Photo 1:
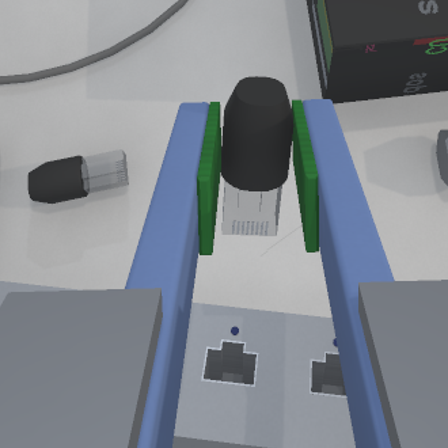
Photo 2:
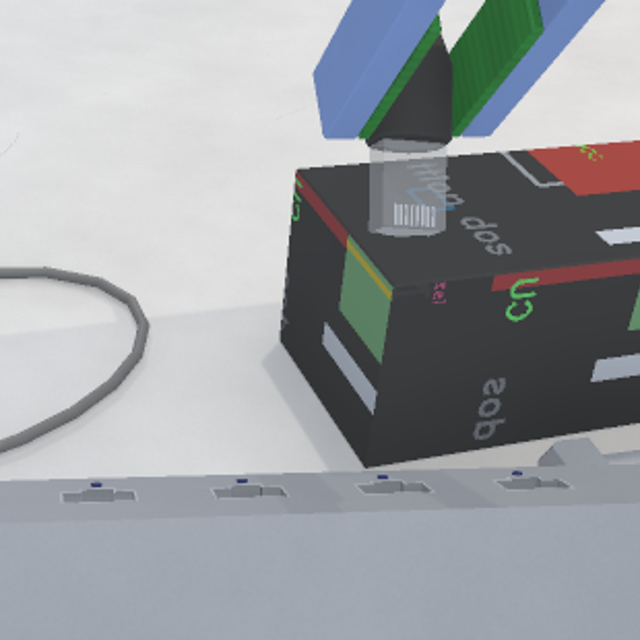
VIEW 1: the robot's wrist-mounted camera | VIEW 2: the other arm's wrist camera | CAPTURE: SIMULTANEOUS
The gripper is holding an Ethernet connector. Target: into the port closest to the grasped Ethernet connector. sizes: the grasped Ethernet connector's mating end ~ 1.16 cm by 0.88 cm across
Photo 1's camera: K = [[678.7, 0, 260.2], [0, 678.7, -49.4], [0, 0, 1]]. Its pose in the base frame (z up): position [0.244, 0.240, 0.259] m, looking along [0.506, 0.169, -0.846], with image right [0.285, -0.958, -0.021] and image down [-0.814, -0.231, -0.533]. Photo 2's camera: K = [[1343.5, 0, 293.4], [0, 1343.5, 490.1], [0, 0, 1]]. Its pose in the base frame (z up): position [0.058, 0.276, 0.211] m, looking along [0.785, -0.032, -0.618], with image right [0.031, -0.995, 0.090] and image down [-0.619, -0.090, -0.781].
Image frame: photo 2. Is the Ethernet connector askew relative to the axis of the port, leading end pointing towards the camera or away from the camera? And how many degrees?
11 degrees towards
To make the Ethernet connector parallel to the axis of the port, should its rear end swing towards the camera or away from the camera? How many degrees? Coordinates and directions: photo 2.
11 degrees towards
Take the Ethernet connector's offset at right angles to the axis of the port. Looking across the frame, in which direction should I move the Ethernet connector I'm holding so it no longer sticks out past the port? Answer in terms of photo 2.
To the left.
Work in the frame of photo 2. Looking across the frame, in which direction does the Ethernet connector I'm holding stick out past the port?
To the right.
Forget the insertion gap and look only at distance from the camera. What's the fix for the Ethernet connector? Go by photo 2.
Move it toward the camera.
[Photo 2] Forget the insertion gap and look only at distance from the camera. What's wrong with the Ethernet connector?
Too far from the camera.
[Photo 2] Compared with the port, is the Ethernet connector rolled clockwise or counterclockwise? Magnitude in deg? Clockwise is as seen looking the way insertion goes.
7 degrees counterclockwise
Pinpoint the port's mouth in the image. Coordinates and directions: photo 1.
(230, 366)
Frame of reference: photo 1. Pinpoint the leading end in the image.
(249, 224)
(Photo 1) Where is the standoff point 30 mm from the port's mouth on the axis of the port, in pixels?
(230, 295)
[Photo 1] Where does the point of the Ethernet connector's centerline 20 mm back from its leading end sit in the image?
(255, 148)
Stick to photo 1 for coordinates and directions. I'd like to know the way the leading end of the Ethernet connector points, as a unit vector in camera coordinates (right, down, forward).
[-0.08, 0.93, 0.37]
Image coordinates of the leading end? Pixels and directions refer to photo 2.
(406, 231)
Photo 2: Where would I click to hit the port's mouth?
(394, 488)
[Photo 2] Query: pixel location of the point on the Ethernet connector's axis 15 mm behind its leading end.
(408, 144)
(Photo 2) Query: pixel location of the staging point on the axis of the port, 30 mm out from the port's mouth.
(399, 316)
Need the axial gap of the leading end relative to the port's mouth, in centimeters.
4.39
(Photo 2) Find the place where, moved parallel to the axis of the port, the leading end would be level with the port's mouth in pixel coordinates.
(399, 478)
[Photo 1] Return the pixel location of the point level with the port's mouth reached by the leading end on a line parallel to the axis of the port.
(246, 335)
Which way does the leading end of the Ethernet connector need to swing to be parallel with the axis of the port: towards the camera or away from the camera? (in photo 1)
away
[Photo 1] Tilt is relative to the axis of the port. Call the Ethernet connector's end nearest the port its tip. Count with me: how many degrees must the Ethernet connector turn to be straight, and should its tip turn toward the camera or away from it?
11 degrees, away from the camera.
